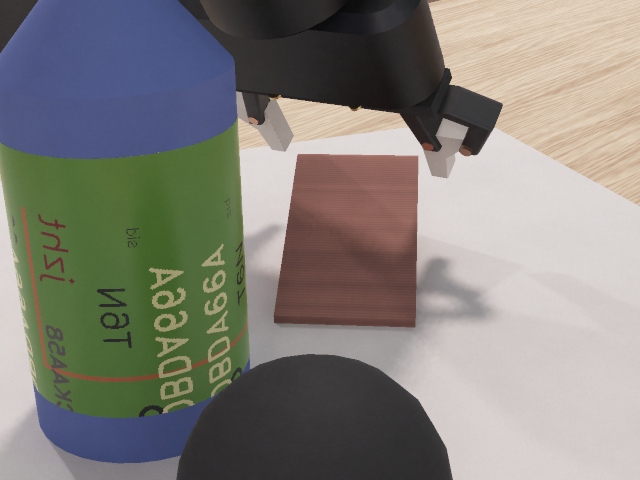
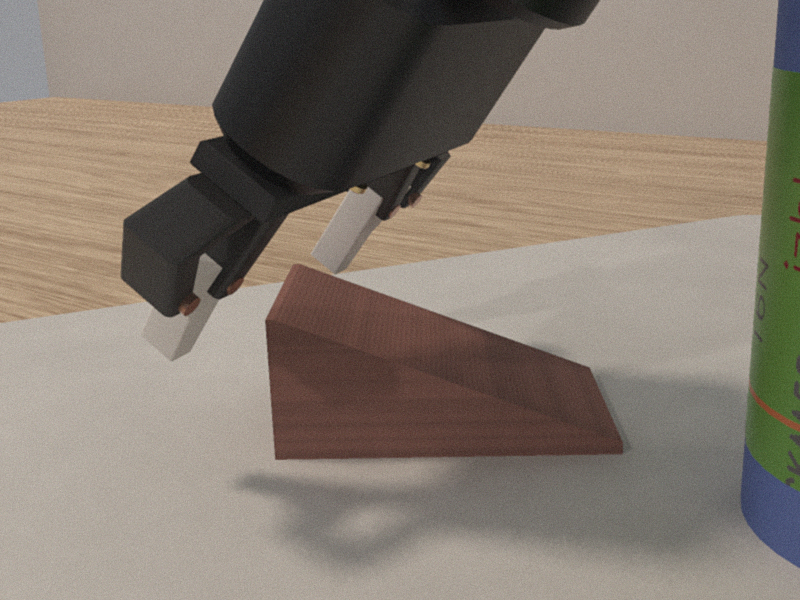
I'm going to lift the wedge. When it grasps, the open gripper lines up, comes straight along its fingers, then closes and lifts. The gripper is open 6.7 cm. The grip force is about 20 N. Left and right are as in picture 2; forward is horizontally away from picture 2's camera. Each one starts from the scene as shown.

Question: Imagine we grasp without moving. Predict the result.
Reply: It slips out of the fingers as they lift.

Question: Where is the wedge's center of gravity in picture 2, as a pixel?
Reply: (400, 372)

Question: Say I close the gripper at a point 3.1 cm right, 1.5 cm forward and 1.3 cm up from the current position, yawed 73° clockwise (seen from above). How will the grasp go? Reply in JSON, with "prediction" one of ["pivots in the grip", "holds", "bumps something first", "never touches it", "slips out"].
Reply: {"prediction": "never touches it"}
